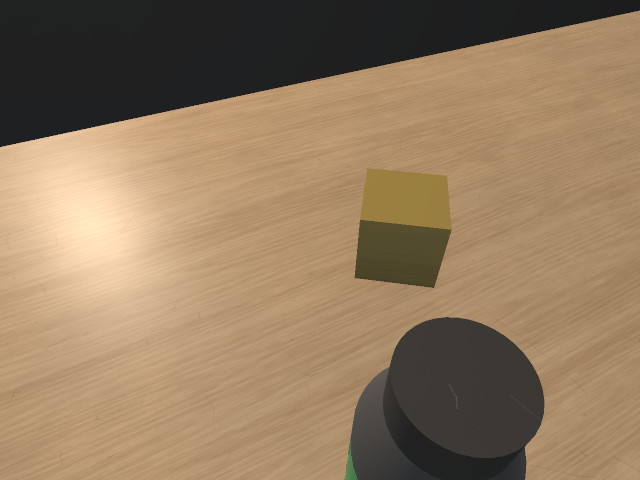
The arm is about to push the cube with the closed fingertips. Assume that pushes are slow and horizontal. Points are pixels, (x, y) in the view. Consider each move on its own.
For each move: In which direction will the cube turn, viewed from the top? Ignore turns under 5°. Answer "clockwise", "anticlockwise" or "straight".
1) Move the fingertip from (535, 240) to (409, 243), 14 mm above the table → clockwise
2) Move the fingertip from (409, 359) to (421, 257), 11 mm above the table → anticlockwise
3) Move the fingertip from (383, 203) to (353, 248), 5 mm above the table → anticlockwise
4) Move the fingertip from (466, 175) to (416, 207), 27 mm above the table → clockwise
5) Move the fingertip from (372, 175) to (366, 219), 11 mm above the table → anticlockwise
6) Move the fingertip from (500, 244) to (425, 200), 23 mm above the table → anticlockwise
